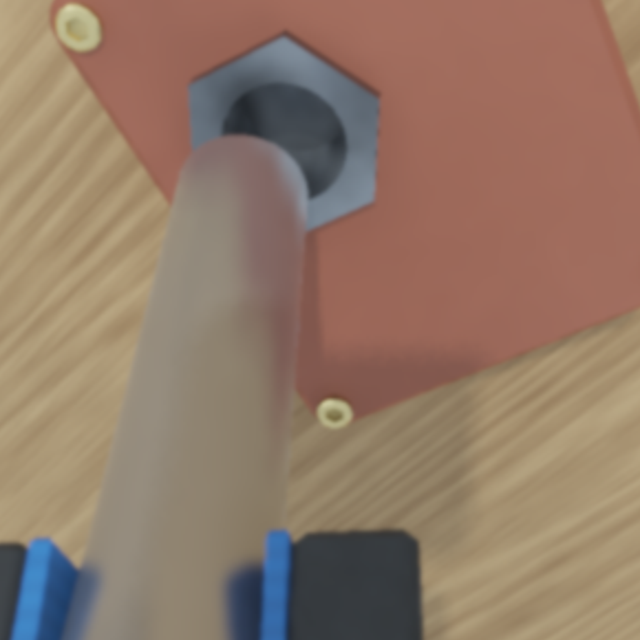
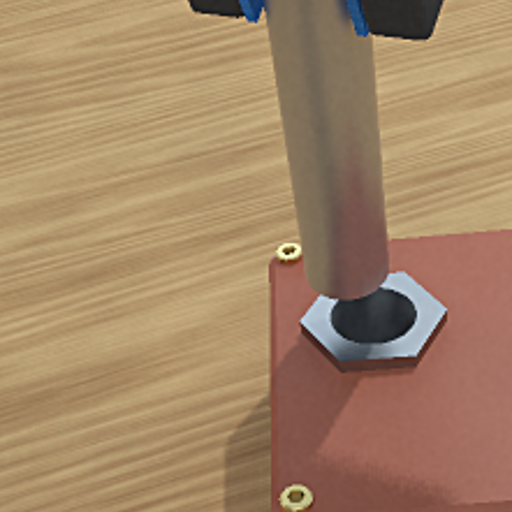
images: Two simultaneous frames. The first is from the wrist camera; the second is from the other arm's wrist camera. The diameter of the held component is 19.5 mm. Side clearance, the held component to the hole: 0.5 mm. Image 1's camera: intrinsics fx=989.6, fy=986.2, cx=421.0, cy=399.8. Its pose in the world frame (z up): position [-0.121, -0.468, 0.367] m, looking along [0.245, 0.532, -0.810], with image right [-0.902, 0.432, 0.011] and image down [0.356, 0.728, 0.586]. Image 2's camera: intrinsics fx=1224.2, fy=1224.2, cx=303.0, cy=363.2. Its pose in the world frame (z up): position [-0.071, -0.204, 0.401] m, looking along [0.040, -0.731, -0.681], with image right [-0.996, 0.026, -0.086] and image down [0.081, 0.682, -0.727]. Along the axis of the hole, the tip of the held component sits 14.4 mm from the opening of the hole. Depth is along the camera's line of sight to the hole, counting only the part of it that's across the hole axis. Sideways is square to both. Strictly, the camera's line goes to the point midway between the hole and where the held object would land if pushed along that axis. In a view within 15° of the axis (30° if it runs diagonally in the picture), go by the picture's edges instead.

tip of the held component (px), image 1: (243, 193)
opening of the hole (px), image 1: (284, 145)
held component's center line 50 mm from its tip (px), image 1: (207, 423)
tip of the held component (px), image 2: (347, 268)
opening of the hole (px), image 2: (373, 315)
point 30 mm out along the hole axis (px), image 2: (366, 211)
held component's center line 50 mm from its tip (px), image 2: (327, 93)
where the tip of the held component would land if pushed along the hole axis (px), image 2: (351, 316)
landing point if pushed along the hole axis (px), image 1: (255, 156)
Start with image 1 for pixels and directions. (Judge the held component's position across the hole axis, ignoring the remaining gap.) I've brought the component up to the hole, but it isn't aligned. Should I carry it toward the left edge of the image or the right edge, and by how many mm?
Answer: The right edge, 4 mm
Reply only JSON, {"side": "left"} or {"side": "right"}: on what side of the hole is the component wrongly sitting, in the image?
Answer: {"side": "left"}
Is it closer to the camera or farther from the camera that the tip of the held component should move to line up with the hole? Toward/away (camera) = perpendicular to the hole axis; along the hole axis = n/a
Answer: closer
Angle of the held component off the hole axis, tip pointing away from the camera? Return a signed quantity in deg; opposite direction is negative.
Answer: -6
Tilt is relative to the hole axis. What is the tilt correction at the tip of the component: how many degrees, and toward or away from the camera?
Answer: 6° away from the camera
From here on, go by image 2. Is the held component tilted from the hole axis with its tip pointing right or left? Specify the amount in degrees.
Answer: right, 1°
